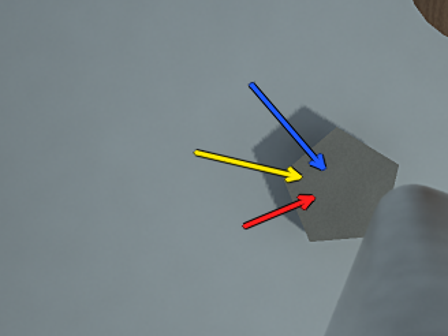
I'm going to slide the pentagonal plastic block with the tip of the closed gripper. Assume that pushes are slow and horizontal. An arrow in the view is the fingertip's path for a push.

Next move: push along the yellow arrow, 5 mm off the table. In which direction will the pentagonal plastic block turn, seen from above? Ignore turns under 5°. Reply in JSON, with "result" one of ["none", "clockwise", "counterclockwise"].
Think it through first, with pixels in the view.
The push goes from (196, 152) to (299, 176).
In the view, it goes mostly right.
The center of mass is at (339, 187).
The push's line passes through the center of mass.
Pushing right, through the center of mass, slides it with almost no turn.
Answer: {"result": "none"}
